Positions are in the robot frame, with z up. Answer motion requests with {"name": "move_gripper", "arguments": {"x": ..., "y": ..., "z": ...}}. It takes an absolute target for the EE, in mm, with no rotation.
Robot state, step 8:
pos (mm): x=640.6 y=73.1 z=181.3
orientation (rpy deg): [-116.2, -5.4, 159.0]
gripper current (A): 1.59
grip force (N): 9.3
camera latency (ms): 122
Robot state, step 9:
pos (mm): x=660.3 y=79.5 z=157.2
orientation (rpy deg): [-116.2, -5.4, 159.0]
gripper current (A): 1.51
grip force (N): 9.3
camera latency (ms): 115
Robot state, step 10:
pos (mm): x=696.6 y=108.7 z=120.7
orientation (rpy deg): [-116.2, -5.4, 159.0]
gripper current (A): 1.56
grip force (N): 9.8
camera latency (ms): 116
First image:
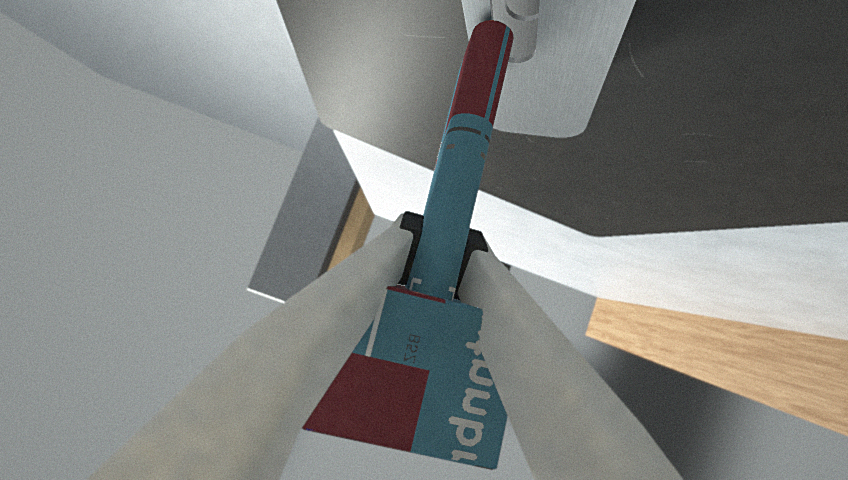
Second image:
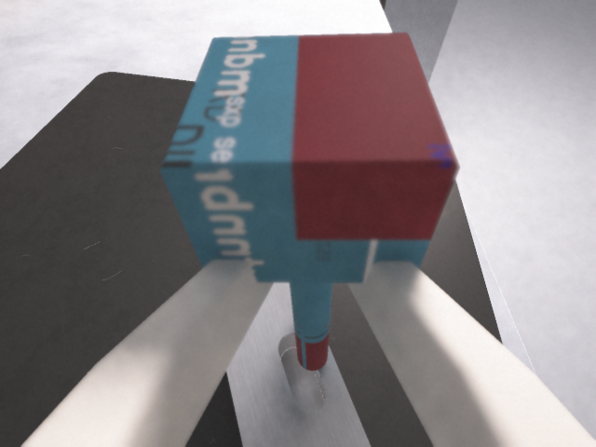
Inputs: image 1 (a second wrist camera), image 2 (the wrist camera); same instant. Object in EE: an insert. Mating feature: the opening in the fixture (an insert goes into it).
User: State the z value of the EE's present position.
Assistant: 120.7 mm
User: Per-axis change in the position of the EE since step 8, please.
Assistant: x=56.0 y=35.6 z=-60.6
